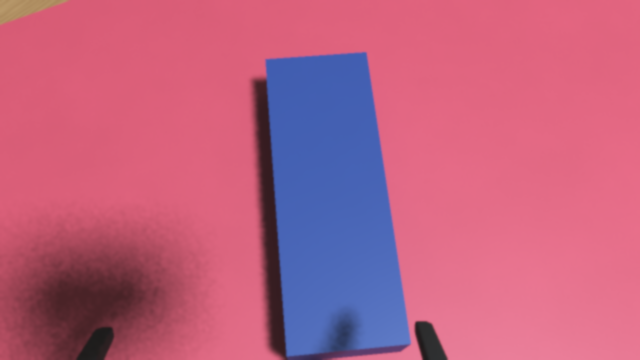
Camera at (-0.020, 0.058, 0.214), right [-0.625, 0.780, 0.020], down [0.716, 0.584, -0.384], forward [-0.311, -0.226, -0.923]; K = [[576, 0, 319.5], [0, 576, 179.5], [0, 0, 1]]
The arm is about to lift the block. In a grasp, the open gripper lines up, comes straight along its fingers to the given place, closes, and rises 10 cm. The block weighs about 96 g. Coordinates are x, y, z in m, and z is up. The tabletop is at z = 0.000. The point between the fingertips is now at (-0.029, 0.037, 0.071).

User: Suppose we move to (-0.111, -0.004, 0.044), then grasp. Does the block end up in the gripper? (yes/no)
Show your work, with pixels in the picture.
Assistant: Open fingertips: (229, 76) and (439, 74)
Their height above the table: 0.044 m
Way in: clear.
Between the pads: nothing. They close 0.027 m short of it.
Answer: no
